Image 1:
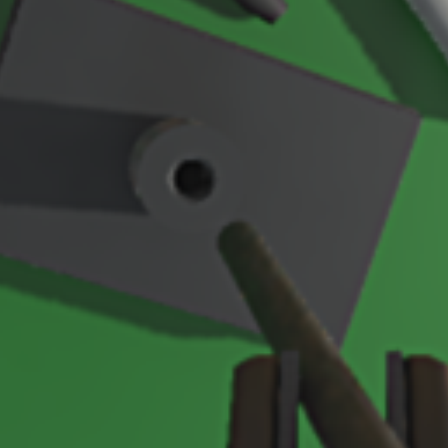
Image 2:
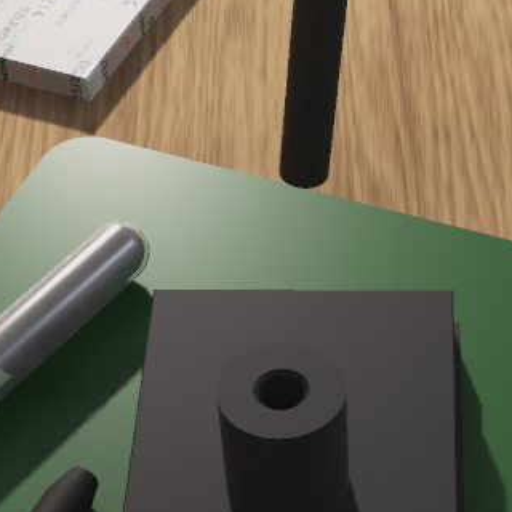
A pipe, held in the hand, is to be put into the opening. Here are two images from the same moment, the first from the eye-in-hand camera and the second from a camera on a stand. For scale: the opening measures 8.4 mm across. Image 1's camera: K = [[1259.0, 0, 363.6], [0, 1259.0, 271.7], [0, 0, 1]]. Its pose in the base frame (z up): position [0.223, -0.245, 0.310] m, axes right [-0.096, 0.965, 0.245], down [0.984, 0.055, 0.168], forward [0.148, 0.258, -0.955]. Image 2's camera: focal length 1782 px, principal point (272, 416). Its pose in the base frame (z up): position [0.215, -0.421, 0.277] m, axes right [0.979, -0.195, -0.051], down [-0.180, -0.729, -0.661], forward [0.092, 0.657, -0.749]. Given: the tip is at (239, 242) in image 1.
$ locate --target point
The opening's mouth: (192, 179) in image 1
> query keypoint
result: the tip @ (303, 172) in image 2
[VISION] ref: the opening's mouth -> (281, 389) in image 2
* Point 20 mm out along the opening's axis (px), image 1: (204, 189)
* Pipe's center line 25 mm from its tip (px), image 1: (263, 283)
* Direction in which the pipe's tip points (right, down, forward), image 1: [-0.25, -0.29, 0.93]
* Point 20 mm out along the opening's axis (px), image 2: (275, 309)
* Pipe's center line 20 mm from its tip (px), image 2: (313, 67)
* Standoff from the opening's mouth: 45.5 mm
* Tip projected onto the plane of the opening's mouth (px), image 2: (313, 368)
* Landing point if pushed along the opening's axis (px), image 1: (206, 211)
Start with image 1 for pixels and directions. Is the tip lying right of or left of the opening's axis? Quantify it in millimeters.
2.8 mm right
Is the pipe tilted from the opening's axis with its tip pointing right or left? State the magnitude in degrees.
0°
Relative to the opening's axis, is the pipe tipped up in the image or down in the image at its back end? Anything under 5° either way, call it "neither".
Down
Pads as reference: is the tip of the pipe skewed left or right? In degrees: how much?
13° left
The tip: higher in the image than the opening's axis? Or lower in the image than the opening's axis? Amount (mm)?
6.9 mm lower
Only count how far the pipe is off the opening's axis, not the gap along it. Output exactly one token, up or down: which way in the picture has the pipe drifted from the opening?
down
